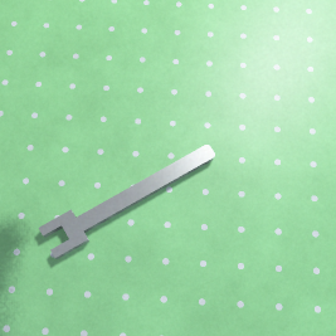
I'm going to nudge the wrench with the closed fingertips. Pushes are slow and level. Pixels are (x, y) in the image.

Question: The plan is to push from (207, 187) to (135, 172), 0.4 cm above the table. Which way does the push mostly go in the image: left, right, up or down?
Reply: left

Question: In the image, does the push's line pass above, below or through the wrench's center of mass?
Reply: Above it

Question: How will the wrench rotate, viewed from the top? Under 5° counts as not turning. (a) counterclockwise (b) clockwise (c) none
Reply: a
